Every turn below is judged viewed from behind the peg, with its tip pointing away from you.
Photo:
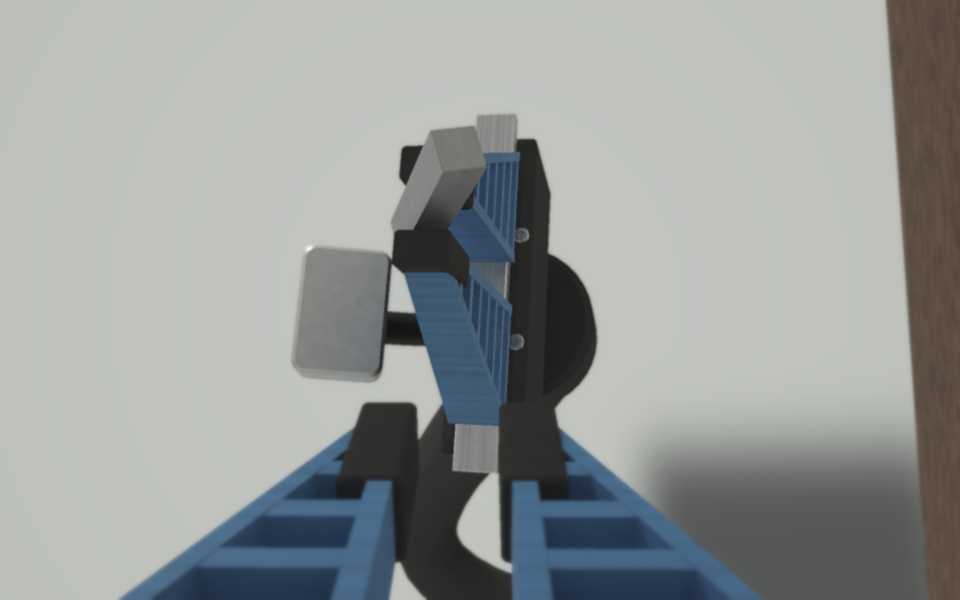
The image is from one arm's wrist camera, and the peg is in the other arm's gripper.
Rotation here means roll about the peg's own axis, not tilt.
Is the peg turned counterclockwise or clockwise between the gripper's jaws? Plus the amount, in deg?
18° clockwise
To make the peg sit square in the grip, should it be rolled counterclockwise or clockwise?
counterclockwise
